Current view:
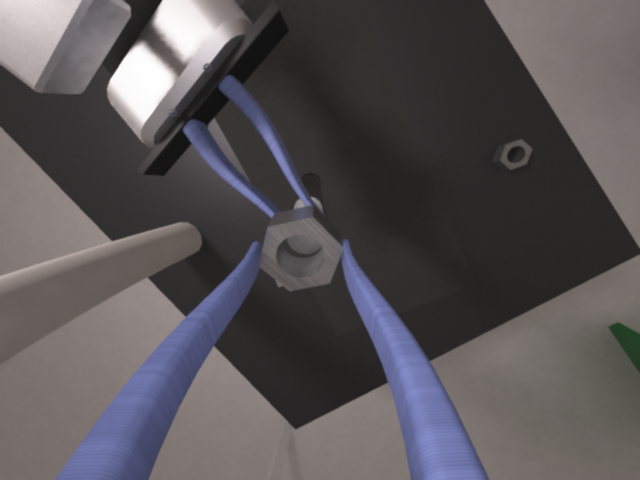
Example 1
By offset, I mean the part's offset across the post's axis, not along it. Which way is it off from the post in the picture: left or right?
Left
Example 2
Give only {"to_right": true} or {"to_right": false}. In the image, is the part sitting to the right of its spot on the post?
{"to_right": false}
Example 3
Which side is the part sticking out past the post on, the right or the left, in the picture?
left
